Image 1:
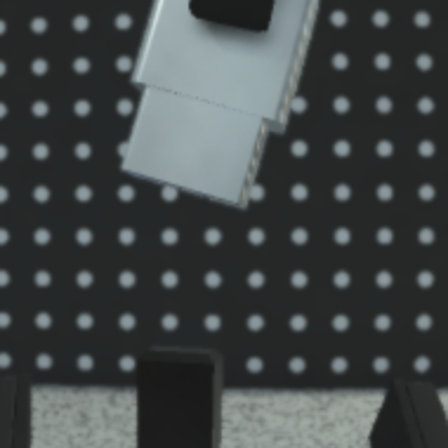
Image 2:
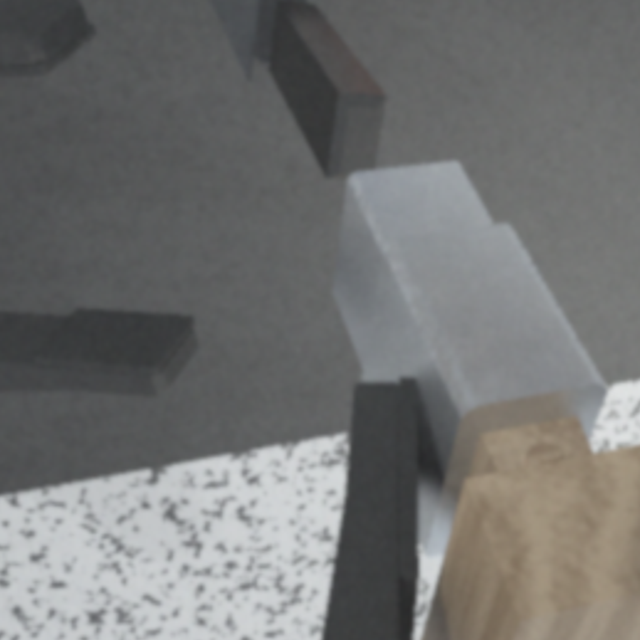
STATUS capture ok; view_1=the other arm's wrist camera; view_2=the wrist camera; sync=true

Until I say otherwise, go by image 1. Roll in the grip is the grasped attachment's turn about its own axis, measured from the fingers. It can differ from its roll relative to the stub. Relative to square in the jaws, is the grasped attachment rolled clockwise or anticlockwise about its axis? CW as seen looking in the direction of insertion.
clockwise
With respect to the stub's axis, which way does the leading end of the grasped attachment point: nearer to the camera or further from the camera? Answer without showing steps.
nearer
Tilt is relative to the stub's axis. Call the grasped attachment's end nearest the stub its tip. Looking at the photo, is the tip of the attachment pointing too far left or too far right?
It's pointing too far left.
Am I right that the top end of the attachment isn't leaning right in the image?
No
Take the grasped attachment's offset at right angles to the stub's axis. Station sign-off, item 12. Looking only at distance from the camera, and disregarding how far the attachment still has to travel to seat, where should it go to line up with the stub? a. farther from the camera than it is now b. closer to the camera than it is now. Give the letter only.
a
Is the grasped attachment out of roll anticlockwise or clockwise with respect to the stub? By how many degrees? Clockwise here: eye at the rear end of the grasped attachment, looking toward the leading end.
anticlockwise, 7.2°
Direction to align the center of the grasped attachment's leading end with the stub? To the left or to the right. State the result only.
left
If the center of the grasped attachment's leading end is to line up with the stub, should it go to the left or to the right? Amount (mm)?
left, 0.9 mm
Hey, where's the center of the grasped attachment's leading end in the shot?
(184, 190)
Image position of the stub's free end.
(180, 349)
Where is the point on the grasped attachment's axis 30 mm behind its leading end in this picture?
(225, 51)
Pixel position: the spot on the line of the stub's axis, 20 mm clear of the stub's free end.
(180, 254)
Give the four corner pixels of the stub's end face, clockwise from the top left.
(147, 350), (154, 345), (213, 348), (207, 353)
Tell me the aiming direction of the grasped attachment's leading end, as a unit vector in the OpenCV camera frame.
[-0.29, 0.96, 0.06]
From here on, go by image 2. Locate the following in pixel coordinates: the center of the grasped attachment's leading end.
(394, 229)
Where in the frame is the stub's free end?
(358, 141)
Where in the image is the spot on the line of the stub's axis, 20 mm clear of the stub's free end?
(387, 185)
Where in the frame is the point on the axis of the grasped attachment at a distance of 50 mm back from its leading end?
(526, 505)
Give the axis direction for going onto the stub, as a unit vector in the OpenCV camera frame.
[-0.22, -0.41, 0.89]
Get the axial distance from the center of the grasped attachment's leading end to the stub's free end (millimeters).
33.4 mm
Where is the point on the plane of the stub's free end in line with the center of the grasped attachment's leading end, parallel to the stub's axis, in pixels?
(345, 148)
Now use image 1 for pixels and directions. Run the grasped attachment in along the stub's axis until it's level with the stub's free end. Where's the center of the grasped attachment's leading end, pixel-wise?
(184, 352)
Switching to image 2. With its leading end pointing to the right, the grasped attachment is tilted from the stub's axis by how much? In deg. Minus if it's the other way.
-4.4
